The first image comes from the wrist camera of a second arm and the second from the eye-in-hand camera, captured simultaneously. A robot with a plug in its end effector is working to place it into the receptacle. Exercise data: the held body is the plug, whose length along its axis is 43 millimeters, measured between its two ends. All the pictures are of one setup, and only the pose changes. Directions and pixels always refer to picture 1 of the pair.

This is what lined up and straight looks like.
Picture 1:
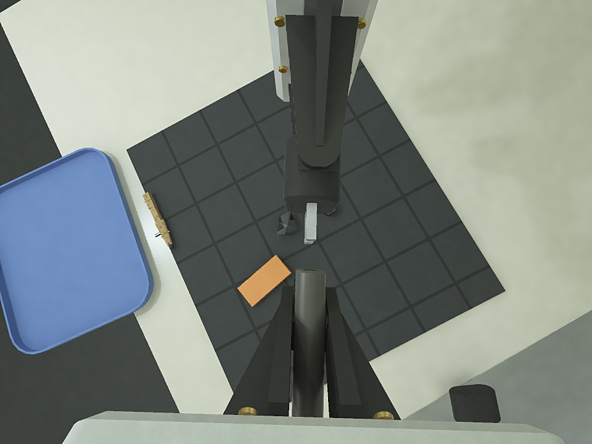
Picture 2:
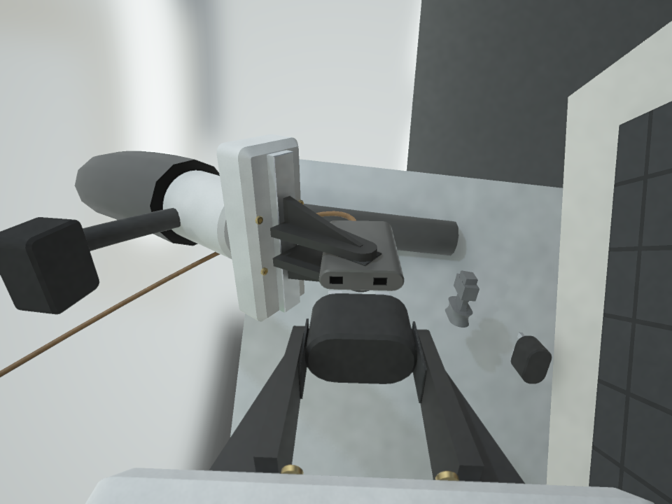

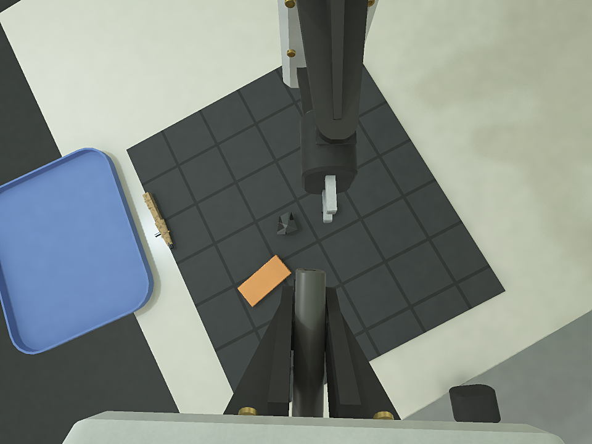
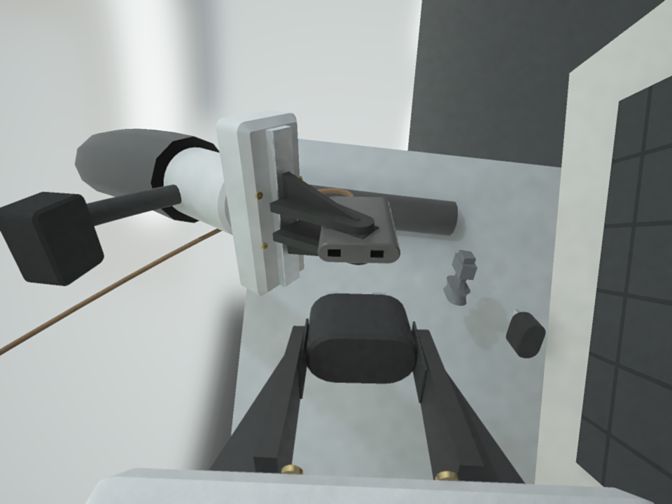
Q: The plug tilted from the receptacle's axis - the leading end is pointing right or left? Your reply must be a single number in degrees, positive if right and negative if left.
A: 3

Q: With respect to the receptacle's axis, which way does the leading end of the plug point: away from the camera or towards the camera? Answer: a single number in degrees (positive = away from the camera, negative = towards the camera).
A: -2

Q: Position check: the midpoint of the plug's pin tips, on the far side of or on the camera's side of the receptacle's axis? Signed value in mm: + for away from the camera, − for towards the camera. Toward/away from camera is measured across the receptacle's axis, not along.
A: 0.7

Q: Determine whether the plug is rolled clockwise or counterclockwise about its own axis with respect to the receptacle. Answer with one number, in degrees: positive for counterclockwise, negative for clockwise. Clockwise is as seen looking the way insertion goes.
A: -2

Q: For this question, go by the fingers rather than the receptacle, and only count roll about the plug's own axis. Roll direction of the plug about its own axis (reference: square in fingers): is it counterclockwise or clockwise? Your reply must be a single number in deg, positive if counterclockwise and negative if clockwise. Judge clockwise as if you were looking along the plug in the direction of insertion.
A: -2
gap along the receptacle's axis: 23.3 mm

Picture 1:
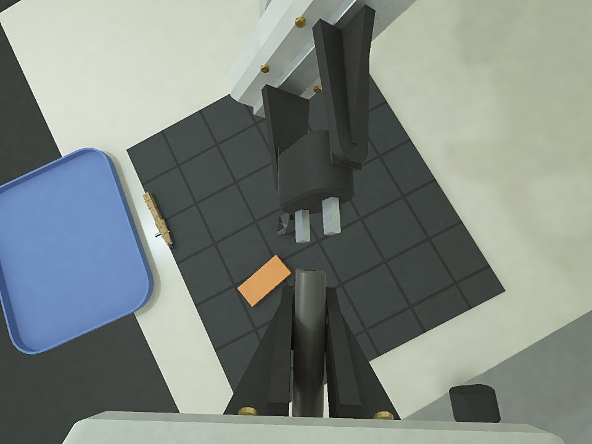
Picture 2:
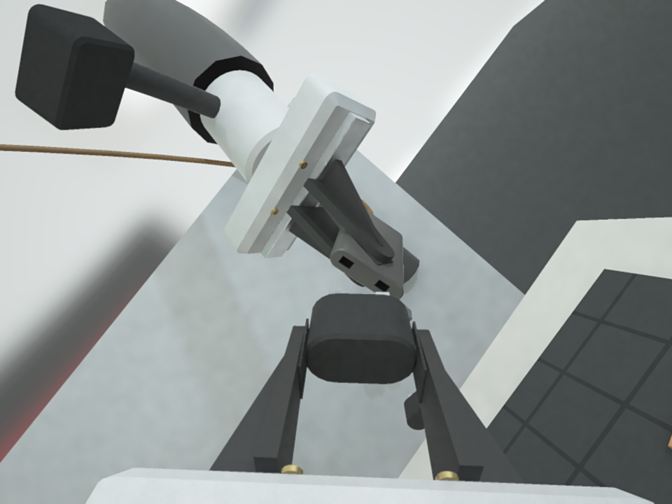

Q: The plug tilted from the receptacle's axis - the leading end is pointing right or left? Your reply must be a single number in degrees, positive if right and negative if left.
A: 4

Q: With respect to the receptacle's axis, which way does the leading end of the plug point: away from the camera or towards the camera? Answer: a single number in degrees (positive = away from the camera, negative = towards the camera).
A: -6

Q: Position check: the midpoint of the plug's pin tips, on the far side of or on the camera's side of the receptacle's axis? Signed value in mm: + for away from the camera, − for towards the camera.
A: 0.6

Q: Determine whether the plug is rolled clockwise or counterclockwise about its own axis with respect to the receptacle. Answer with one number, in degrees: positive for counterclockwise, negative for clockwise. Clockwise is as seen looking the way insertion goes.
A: 33

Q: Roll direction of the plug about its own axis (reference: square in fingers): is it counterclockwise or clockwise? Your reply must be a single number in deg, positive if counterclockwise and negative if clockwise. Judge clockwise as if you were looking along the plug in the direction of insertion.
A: 0
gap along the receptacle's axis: 13.9 mm

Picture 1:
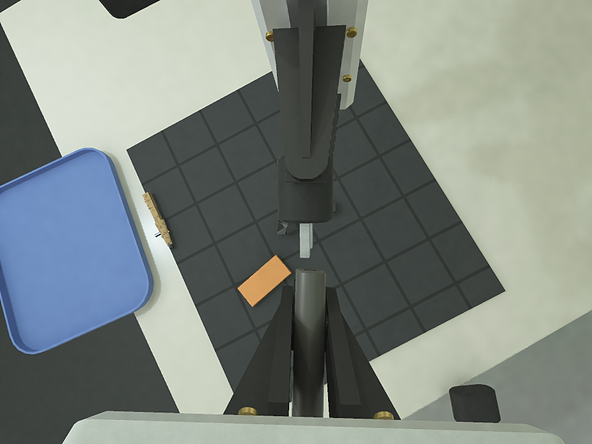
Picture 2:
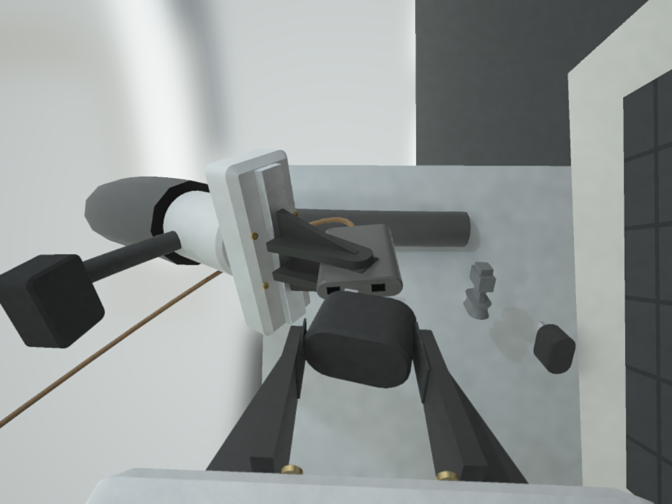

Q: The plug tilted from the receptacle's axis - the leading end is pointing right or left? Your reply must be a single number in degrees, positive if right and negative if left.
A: 2

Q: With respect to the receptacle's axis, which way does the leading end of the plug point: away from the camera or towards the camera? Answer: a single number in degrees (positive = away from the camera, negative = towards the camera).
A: 13

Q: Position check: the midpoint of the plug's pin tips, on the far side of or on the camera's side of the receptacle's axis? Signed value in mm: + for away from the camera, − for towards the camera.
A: 8.7

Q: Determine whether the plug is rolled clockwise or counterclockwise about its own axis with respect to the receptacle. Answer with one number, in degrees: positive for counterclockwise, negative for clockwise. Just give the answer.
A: -6

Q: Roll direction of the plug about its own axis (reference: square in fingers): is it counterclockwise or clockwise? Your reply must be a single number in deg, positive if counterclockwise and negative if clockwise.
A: 0
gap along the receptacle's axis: 7.9 mm

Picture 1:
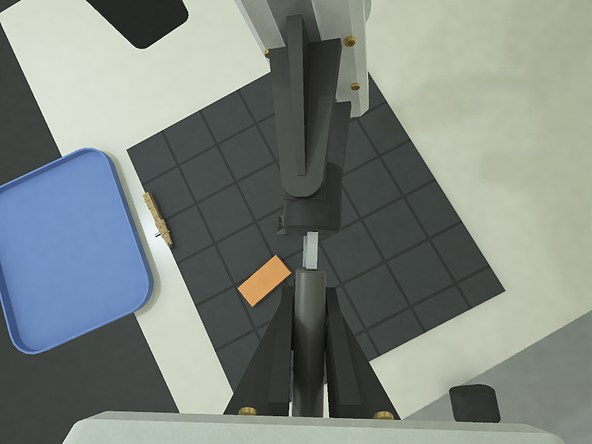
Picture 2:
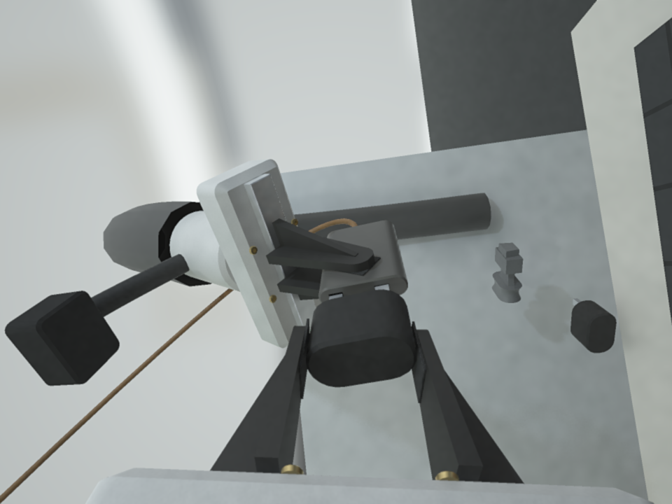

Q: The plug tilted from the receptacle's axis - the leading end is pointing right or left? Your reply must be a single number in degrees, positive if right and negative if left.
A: -1

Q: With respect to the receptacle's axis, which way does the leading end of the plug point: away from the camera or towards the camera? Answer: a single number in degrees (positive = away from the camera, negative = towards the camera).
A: 1

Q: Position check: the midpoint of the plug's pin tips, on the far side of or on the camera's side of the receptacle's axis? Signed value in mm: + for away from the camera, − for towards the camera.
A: 0.1

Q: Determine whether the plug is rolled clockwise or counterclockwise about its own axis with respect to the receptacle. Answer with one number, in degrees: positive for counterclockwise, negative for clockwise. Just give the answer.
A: 2

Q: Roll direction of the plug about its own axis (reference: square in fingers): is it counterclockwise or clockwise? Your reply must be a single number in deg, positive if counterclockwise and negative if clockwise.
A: 17
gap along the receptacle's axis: 0.3 mm
